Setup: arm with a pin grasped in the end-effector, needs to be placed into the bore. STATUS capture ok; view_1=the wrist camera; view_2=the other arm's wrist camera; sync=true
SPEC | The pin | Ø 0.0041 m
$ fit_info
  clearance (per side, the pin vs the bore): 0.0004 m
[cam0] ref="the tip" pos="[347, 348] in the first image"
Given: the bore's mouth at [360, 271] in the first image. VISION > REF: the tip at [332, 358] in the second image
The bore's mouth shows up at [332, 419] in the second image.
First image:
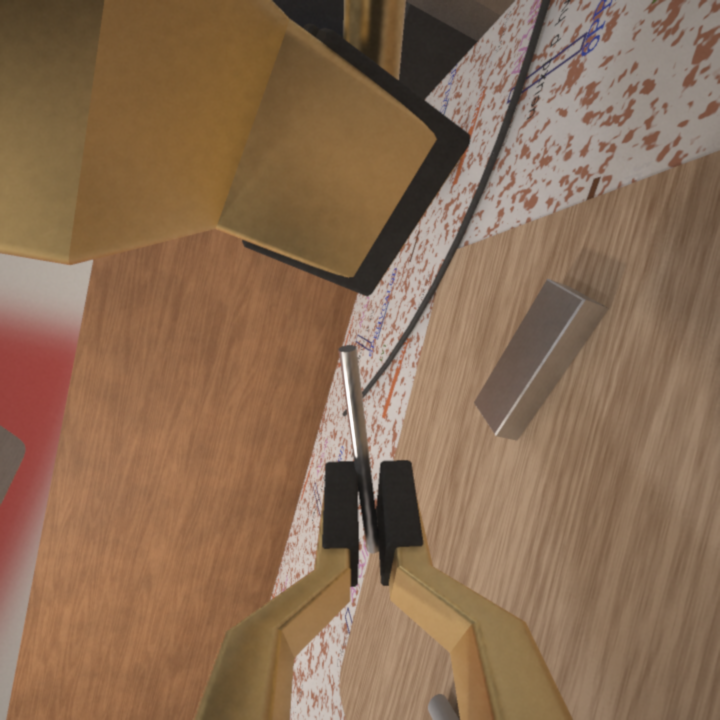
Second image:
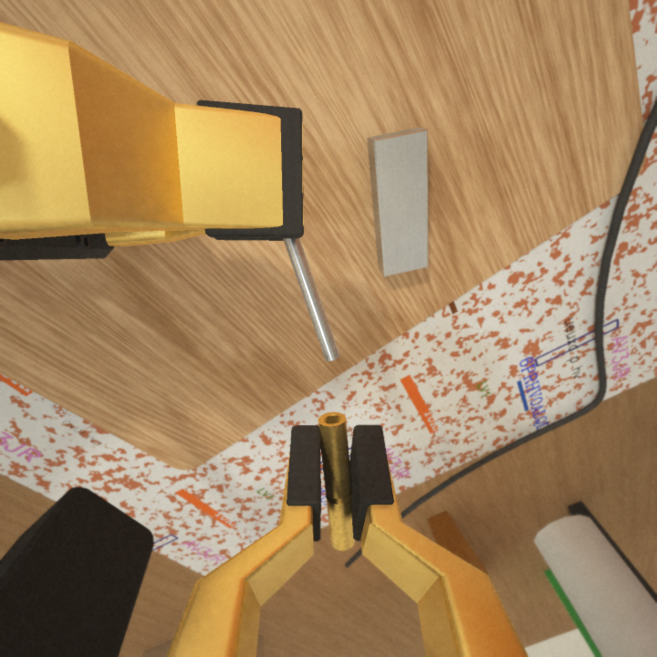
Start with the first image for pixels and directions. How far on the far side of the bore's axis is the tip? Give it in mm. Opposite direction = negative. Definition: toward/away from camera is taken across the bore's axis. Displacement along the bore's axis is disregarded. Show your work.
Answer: The first image: tip at [347, 348], bore at [360, 271]
The second image: tip at [332, 358], bore at [332, 419]
Let g be the gap along the axis, d the offset away from the first image's camera, and s the offset to the right in the first image
s ≈ -1.9 mm
In the first image it looks 16.7 mm out along the axis: 0.92 g - 0.4 d - 0.01 s = 16.7
In the second image it looks 1.7 mm across the axis (right is positive): 0.98 d - 0.21 s = 1.7
Solving: g = 18.7 mm, d = 1.3 mm
Answer: 1.3
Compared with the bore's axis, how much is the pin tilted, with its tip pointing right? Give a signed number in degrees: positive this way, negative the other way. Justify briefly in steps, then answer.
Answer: Tip at [347, 348]
50 mm back along its center line: [369, 515]
If it were straight, that would be at [342, 485]
The difference has a component of 27.3 px right
At about 3.48 px/mm, that's 27.3 / 3.48 = 7.8 mm
Its rear end leans asin(7.8 / 50) = 9° that way, so its tip points left
Answer: -9
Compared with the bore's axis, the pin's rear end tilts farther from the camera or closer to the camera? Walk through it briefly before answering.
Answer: Tip at [347, 348]
50 mm back along its center line: [369, 515]
If it were straight, that would be at [342, 485]
The difference has a component of 32.5 px closer to the camera
At about 3.1 px/mm, that's 32.5 / 3.1 = 10.5 mm
Its rear end leans asin(10.5 / 50) = 12° that way, so its tip points farther from the camera
Answer: Closer
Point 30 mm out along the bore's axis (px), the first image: [353, 390]
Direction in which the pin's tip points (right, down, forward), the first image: [-0.11, -0.91, -0.41]
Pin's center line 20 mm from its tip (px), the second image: [308, 287]
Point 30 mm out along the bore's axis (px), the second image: [322, 317]
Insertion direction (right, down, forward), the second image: [0.08, 0.96, 0.26]
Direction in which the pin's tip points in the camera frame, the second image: [0.32, 0.94, 0.14]
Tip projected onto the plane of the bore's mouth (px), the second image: [338, 421]
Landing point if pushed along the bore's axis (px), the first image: [350, 268]
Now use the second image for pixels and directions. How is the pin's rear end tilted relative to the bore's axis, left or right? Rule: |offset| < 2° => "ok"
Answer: Left
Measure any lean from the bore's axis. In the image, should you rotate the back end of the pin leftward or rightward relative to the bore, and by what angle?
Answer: Rightward, 14°
